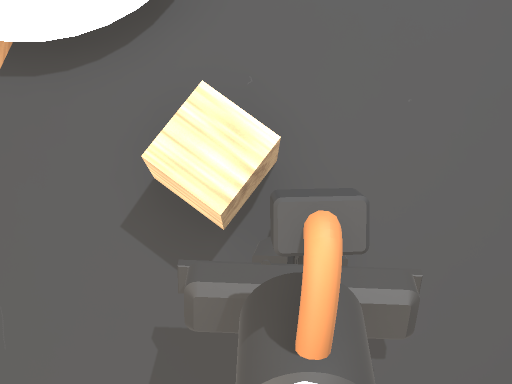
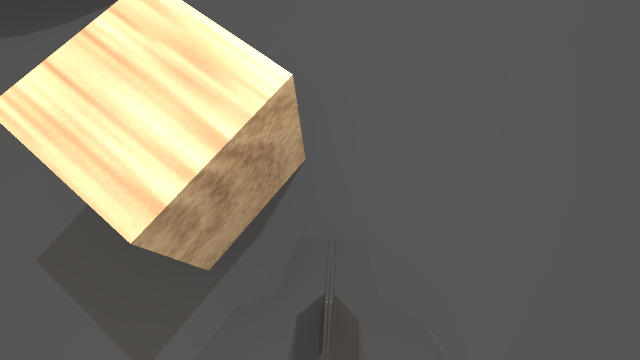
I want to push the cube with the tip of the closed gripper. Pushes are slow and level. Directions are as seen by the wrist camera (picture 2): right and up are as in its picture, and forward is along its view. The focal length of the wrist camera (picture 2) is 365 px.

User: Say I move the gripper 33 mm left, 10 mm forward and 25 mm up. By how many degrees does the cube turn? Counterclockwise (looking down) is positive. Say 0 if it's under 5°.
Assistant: 0
